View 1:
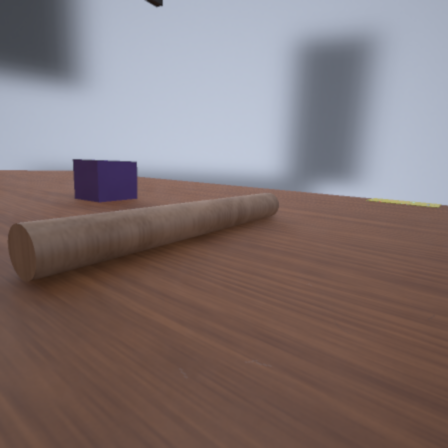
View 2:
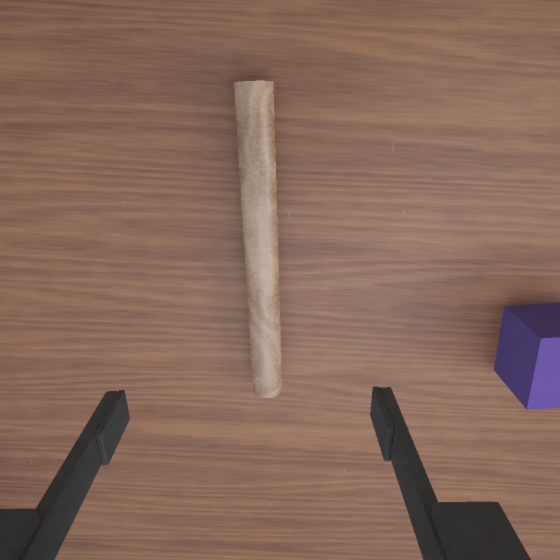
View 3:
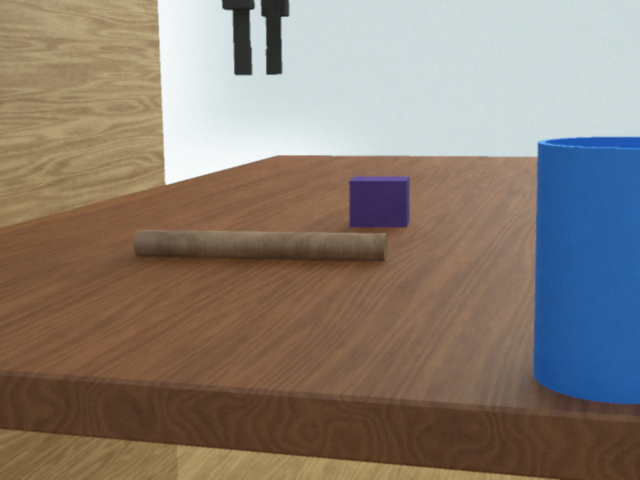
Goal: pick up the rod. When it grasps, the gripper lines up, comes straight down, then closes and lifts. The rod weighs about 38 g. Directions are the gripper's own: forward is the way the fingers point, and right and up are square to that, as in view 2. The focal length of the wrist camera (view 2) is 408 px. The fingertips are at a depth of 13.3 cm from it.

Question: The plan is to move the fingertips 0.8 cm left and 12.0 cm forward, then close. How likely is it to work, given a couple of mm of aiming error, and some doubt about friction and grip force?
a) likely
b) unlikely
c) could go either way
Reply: b

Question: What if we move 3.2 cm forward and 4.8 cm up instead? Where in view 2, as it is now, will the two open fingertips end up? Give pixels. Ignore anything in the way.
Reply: [137, 234] and [361, 231]

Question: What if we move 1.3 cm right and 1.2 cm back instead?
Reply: [159, 429] and [424, 425]
